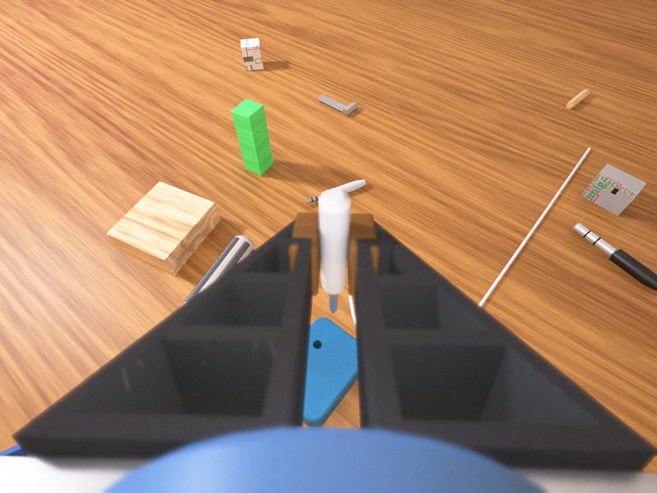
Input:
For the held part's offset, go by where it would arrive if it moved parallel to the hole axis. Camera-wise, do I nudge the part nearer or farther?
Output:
farther

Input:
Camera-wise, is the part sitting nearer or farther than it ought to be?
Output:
nearer

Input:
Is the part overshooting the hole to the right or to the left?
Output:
right

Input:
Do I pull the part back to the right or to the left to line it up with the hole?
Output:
left

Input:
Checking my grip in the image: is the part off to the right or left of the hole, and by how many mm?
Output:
Right, 8 mm
